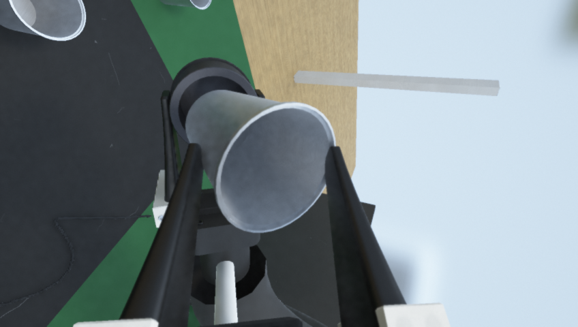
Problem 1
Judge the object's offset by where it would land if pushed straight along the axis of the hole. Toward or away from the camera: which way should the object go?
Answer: Toward the camera
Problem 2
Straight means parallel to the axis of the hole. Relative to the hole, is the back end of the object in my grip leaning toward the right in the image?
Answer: Yes
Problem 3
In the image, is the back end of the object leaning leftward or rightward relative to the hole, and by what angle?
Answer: Rightward, 18°
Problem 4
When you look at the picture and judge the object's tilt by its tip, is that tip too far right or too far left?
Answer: The tip is too far left.
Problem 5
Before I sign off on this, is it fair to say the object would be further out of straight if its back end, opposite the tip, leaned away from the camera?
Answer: Yes
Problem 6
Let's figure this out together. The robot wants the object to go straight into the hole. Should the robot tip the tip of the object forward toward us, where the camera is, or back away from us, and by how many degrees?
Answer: Back away from us, 3 degrees.
